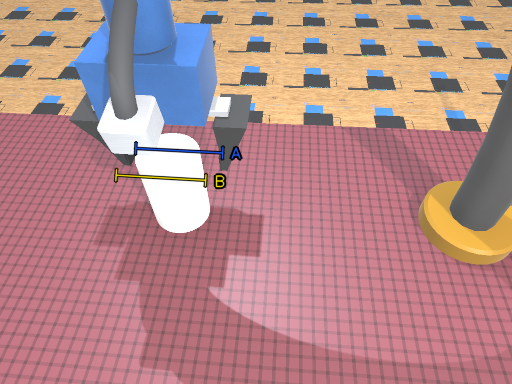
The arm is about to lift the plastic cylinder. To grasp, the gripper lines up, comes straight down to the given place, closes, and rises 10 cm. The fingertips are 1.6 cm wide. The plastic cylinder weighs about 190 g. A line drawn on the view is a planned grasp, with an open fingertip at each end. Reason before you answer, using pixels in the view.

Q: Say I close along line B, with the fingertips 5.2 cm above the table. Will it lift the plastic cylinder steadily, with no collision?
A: Open fingertips: [116, 175] and [205, 180]
Way in: clear.
The fingers overlap it by 3.0 cm from their tips.
Width at the pads: 5.6 cm
Once gripped, the pads press on it head-on.
Weight: about 190 g
Center of mass: [176, 184], 0.2 cm horizontally from the middle of where it's gripped
The pads can hold that.
Answer: Yes
